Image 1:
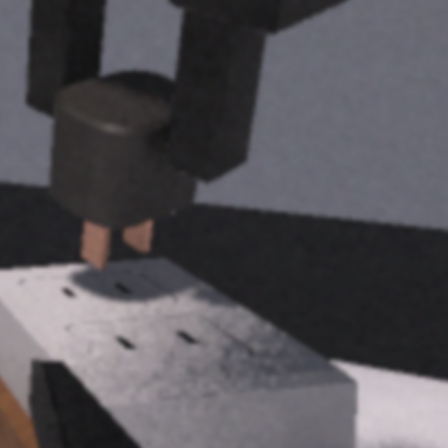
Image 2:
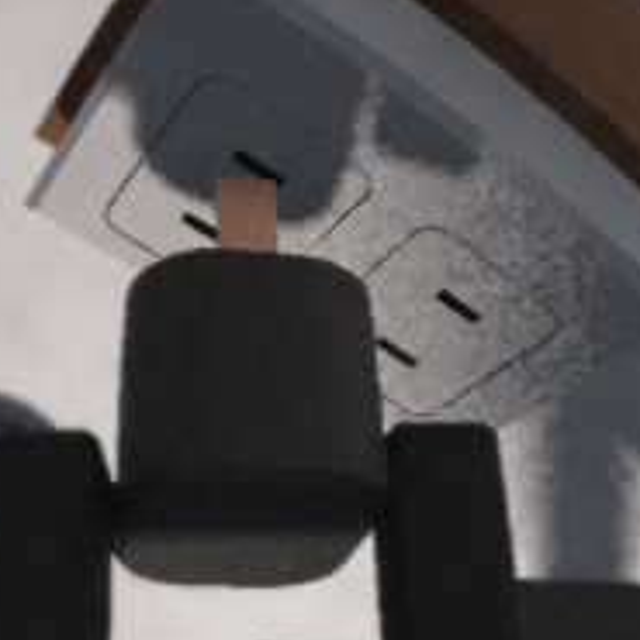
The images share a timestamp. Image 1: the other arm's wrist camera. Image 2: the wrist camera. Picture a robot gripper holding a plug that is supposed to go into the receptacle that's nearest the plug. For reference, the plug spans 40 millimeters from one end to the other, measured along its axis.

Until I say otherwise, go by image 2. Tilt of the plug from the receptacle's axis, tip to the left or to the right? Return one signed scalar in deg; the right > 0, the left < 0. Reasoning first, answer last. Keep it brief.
Tip at (235, 217)
30 mm back along its center line: (241, 451)
If it were straight, that would be at (161, 413)
The difference has a component of 90.8 px to the right
At about 10.41 px/mm, that's 90.8 / 10.41 = 8.7 mm
Its rear end leans asin(8.7 / 30) = 17° that way, so its tip points to the left
So: -17

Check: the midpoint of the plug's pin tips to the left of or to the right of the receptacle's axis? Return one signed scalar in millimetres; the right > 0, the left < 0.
1.3

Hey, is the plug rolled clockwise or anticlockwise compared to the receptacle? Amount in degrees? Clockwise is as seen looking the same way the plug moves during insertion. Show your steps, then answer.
Across its tip, its midline runs from (208, 215) to (263, 219)
Matched to the receptacle, that would run from (211, 208) to (259, 225)
So it's rolled about 22° anticlockwise
So: 22° anticlockwise

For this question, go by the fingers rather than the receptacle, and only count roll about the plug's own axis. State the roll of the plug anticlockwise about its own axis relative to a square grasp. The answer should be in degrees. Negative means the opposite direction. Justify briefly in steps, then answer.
Across its tip, its midline runs from (208, 215) to (263, 219)
Square in the fingers, that would run from (208, 217) to (263, 216)
So it's rolled about 9° clockwise
So: -9

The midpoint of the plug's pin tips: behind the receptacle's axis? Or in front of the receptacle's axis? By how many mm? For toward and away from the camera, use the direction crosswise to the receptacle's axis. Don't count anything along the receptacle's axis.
4.4 mm in front

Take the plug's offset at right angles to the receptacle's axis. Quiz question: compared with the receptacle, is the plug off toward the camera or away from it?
Toward it

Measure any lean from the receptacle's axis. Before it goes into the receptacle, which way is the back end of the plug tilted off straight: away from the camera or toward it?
The back end is tilted 7° away from the camera.

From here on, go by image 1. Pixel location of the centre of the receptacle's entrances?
(95, 290)

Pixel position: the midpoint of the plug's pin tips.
(115, 255)

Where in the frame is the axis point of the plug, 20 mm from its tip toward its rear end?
(122, 177)

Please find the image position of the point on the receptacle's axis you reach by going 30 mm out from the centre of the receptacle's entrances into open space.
(94, 159)

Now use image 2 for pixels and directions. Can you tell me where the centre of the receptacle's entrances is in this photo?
(230, 200)

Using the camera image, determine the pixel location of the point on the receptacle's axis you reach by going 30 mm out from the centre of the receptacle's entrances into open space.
(161, 374)

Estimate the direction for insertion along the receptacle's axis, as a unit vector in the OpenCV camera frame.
[0.22, -0.83, 0.51]

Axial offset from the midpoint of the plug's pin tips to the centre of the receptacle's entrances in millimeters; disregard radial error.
7.9 mm

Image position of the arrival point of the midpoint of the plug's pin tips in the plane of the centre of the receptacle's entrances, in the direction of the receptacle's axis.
(251, 178)

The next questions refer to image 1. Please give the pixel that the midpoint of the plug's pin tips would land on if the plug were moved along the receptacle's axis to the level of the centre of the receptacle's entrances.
(115, 289)
